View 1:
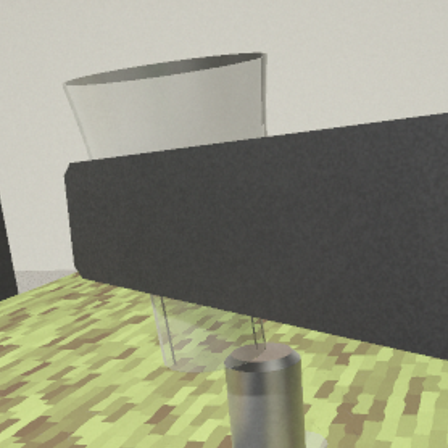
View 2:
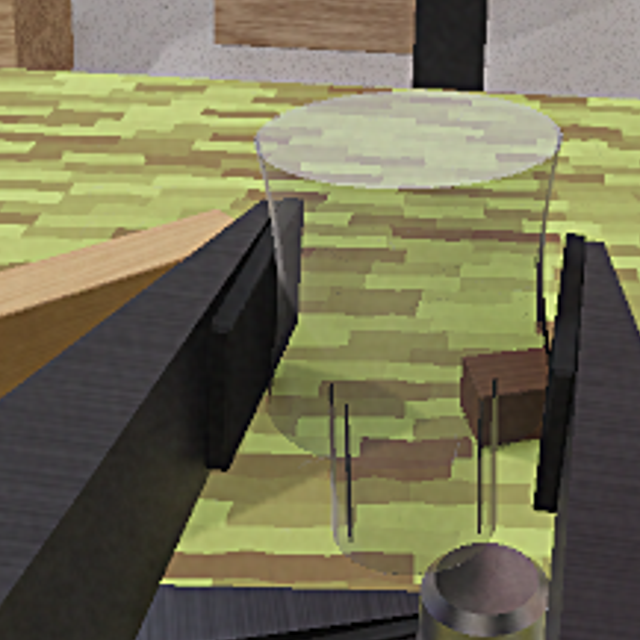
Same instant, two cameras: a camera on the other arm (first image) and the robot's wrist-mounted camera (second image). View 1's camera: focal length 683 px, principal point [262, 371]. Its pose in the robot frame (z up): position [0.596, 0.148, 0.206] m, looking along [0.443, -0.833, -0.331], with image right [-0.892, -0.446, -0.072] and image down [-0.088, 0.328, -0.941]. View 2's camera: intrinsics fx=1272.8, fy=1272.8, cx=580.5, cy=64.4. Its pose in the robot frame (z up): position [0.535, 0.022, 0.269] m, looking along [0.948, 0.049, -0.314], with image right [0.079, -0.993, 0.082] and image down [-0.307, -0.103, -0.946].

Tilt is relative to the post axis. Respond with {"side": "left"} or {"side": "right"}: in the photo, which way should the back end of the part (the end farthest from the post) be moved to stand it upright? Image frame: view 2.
{"side": "right"}
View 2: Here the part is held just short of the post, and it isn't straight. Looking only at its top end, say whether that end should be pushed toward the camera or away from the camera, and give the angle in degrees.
Toward the camera, 3°
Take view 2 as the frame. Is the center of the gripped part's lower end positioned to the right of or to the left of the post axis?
left
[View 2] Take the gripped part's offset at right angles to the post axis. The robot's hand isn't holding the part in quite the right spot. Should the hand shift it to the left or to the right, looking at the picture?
It should shift it to the right.
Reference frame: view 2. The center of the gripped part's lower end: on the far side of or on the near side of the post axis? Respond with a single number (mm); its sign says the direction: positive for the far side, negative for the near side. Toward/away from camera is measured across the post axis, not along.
6.1
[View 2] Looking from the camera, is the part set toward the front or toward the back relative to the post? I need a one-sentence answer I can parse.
It is set toward the back.
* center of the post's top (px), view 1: [261, 351]
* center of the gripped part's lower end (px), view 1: [215, 353]
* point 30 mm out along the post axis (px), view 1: [249, 195]
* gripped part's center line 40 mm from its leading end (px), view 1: [175, 129]
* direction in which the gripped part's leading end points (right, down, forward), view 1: [0.14, 0.92, 0.36]
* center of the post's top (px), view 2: [486, 577]
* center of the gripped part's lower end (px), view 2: [415, 523]
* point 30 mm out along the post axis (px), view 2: [503, 351]
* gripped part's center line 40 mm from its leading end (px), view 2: [411, 212]
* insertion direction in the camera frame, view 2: [-0.08, 0.95, 0.31]
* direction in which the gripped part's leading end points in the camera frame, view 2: [-0.03, 0.96, 0.27]
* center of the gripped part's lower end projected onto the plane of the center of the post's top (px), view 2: [414, 539]
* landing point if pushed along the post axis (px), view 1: [216, 365]
